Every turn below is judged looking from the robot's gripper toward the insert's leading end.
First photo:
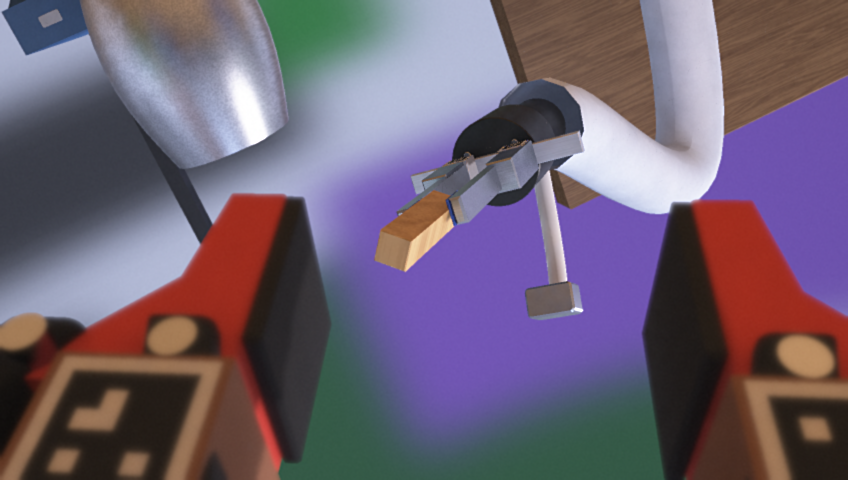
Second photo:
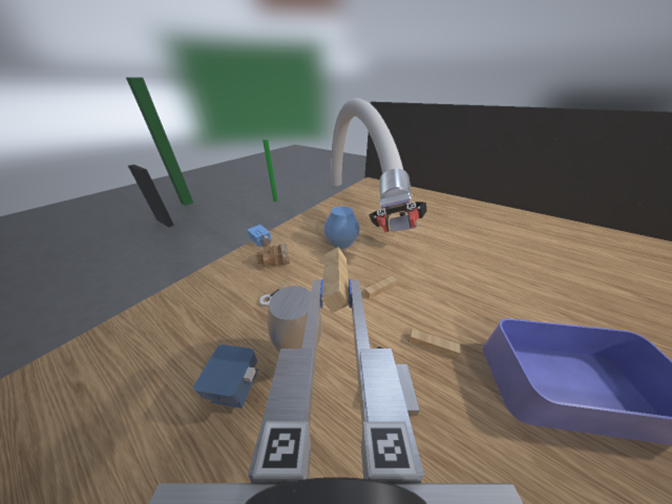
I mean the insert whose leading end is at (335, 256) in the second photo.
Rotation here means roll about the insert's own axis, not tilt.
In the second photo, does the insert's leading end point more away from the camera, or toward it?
away
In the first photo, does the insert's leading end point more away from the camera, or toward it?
toward
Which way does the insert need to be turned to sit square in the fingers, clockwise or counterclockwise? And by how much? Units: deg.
clockwise, 32°
